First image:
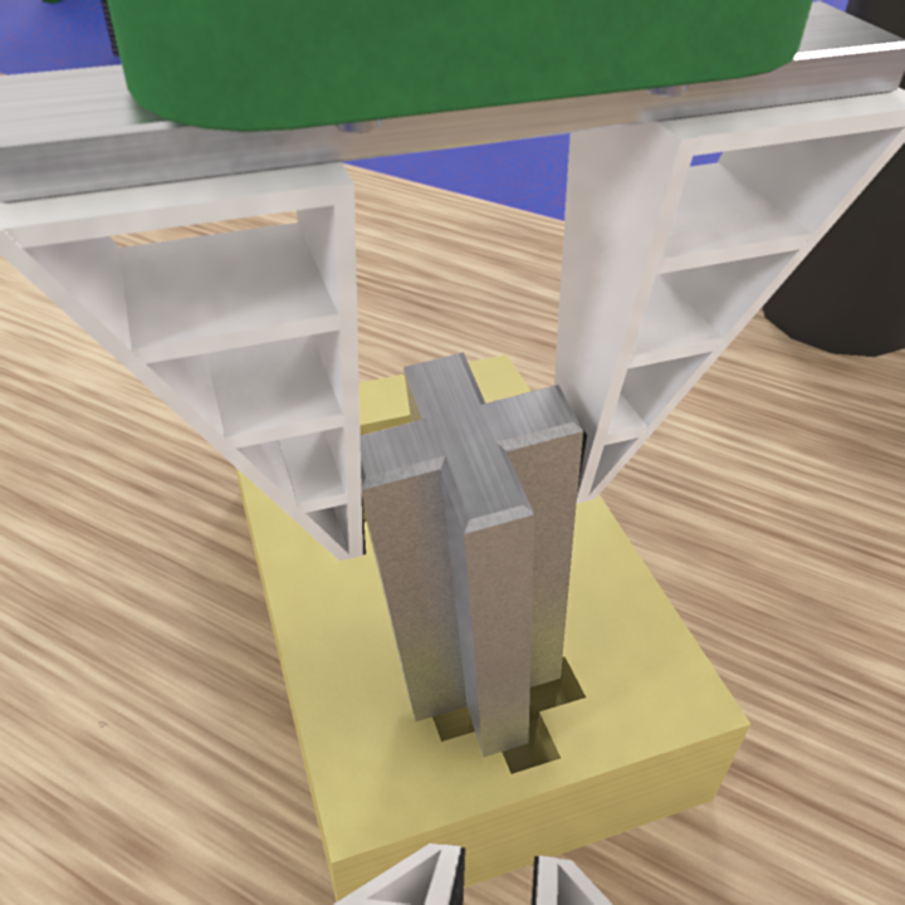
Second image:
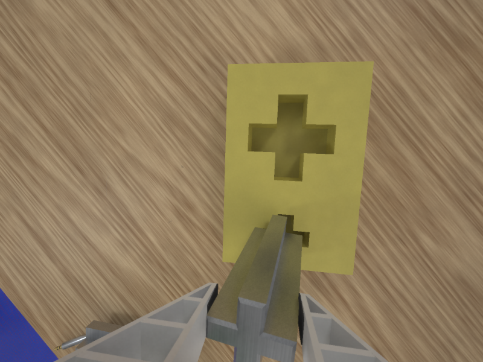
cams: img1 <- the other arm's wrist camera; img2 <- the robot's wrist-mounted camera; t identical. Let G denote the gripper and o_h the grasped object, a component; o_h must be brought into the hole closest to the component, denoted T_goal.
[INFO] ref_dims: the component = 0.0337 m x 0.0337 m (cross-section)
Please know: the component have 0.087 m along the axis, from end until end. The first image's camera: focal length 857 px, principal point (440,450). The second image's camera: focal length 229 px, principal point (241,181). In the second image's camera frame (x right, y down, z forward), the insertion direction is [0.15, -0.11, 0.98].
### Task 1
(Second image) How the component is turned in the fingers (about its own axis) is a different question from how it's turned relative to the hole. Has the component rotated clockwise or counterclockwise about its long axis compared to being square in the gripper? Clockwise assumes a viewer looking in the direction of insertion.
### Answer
clockwise
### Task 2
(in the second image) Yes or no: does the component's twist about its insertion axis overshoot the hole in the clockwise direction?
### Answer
Yes
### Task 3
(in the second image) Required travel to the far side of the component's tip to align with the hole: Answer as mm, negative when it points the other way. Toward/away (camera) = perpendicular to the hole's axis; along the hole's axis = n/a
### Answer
3
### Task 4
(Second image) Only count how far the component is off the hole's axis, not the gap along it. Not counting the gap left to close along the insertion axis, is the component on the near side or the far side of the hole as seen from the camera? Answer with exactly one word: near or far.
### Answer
near
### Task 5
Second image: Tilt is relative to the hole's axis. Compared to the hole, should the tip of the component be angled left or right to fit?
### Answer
Left.
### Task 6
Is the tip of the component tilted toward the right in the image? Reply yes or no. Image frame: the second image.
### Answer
yes
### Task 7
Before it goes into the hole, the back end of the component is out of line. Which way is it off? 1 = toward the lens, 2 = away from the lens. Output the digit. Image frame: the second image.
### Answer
2
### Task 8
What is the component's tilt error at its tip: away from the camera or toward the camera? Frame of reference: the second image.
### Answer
The tip is off by 5.2° toward the camera.
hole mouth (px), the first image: (505,697)
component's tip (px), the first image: (482,681)
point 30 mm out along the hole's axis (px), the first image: (515,618)
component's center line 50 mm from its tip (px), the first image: (473,564)
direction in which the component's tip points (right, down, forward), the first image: [0.07, 0.63, 0.77]
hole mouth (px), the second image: (284,237)
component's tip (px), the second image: (277,236)
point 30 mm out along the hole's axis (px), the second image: (286,255)
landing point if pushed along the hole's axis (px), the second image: (277,234)
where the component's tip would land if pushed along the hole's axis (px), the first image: (480,695)
